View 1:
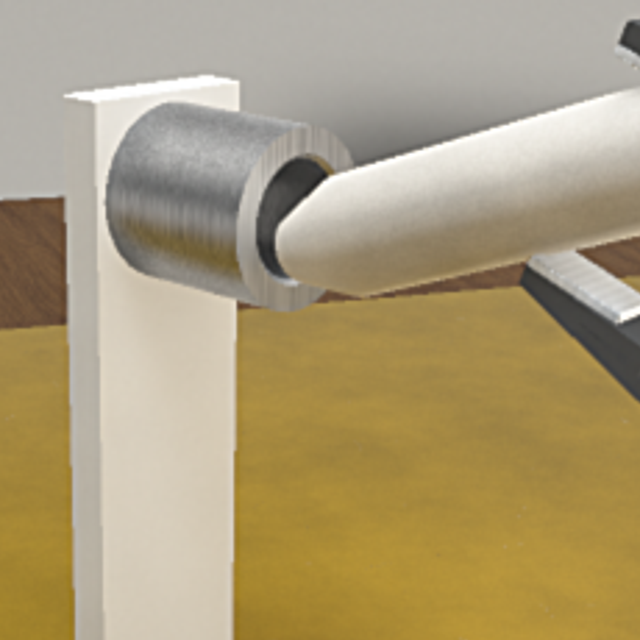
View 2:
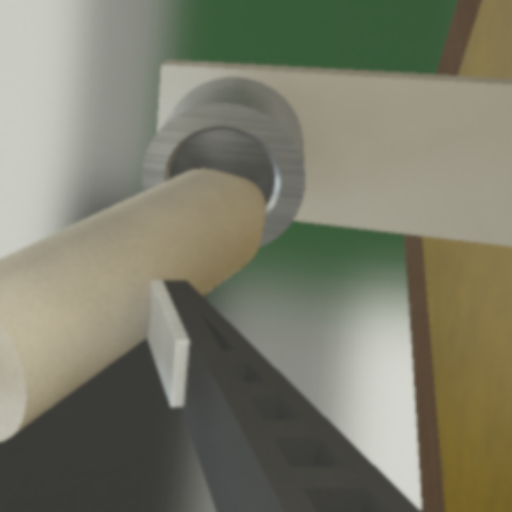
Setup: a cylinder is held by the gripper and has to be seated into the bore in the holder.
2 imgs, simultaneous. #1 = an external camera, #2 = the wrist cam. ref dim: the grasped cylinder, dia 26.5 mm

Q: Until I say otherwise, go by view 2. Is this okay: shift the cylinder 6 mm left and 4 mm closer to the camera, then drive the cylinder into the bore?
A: Not yet. Tilt the cylinder's tail end 21.4° right and 2.9° closer to the camera, pivoting on its tip. Then make that move, and push it straight in.
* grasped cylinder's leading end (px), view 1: (299, 249)
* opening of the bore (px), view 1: (300, 220)
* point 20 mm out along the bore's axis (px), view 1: (371, 236)
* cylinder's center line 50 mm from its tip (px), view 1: (479, 203)
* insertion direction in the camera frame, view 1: [-0.79, -0.23, 0.57]
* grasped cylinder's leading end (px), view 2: (237, 204)
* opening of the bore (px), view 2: (220, 180)
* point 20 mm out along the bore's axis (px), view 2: (213, 205)
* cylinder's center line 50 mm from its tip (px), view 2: (133, 265)
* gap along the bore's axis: 4 mm
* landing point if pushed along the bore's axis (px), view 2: (238, 199)
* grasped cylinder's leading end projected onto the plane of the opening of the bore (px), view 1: (285, 245)
